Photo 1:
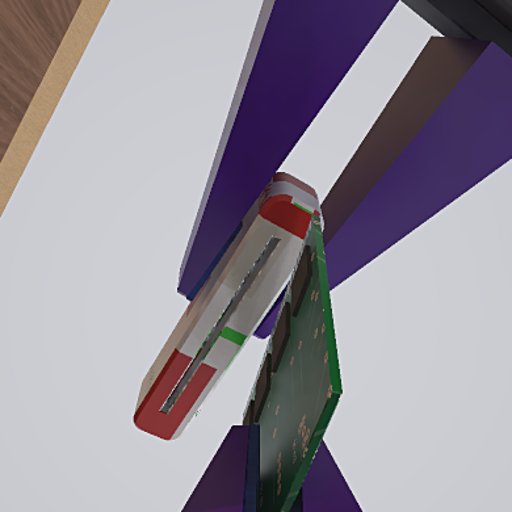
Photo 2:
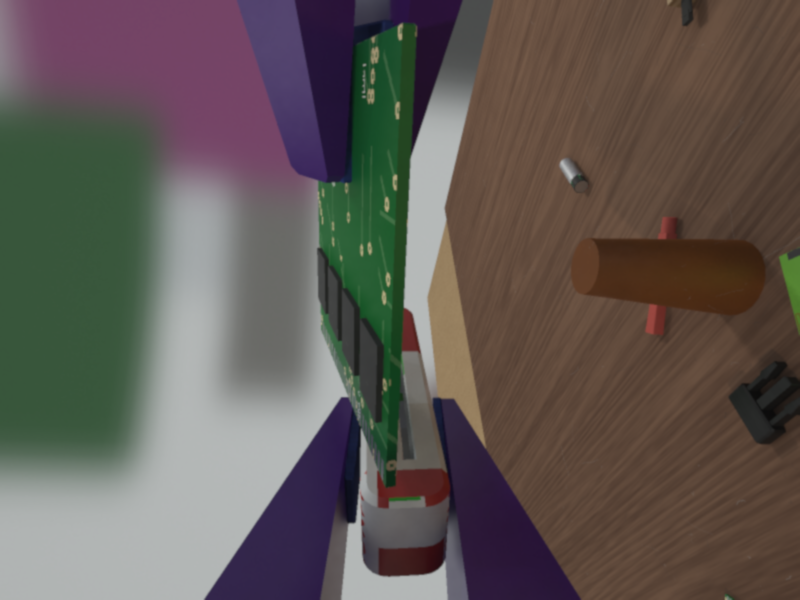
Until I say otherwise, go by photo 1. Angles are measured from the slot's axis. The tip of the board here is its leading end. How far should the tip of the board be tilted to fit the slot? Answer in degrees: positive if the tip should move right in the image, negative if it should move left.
-2°
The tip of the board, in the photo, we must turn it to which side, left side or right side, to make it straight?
left
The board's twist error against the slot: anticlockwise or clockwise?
The twist error is anticlockwise.
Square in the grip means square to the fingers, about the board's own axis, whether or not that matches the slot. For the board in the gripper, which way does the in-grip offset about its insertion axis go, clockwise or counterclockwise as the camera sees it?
clockwise
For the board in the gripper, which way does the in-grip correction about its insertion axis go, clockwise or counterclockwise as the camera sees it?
counterclockwise
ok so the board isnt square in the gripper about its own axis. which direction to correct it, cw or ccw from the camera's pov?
ccw
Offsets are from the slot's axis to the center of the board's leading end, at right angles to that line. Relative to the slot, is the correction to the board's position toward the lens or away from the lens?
Away from the lens
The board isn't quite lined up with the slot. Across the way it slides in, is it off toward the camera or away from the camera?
toward
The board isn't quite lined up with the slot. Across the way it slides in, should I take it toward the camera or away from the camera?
away
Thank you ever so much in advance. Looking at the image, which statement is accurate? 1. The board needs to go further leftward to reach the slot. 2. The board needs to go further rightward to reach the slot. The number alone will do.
1
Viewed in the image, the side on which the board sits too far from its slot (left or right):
Right
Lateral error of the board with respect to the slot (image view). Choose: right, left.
Right
